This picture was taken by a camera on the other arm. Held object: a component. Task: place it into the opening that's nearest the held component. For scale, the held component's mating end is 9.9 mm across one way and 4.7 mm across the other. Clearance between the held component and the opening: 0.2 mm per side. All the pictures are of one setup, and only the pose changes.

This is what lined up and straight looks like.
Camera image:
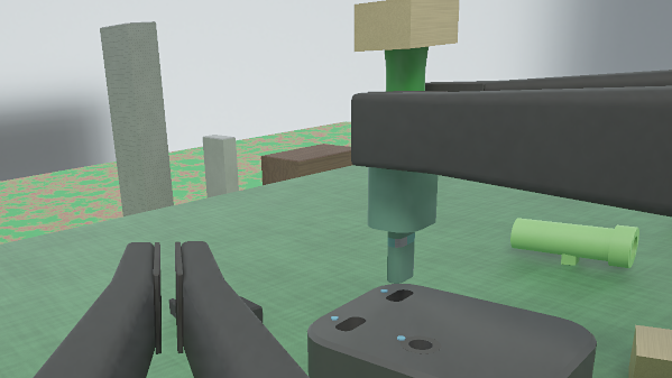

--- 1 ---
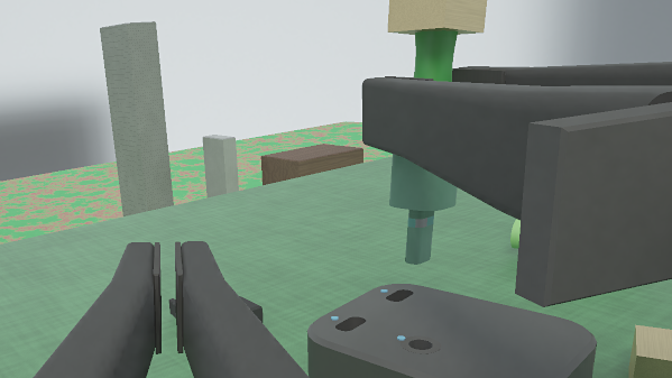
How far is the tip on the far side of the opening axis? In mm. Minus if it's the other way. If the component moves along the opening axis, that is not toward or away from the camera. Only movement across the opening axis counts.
6.7
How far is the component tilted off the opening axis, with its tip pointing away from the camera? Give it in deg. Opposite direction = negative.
-4
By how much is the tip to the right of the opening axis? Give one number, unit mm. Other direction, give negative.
4.8
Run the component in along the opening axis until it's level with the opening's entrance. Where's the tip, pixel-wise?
[416, 287]

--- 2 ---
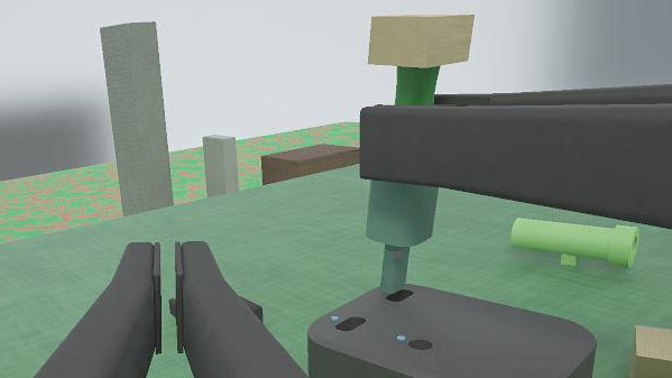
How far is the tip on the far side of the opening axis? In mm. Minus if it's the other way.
1.3
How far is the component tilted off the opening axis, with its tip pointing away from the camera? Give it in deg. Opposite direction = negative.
2
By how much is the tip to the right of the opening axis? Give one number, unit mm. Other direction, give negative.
-2.1
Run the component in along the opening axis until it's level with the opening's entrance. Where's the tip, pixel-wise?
[392, 293]

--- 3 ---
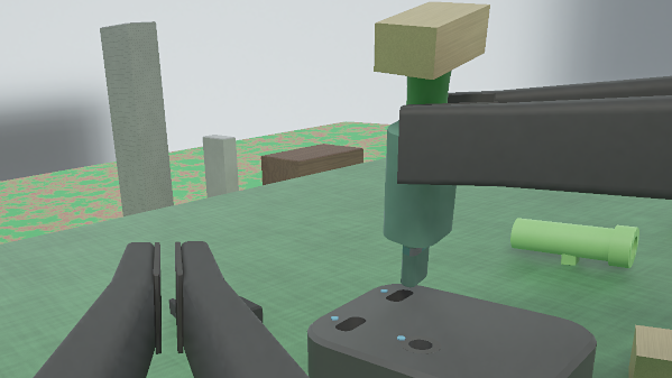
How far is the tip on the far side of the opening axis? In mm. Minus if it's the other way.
4.8
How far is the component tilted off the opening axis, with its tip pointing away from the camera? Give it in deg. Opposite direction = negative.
13
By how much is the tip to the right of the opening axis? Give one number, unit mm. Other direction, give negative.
3.9
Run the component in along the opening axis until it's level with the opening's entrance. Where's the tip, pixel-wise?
[413, 290]
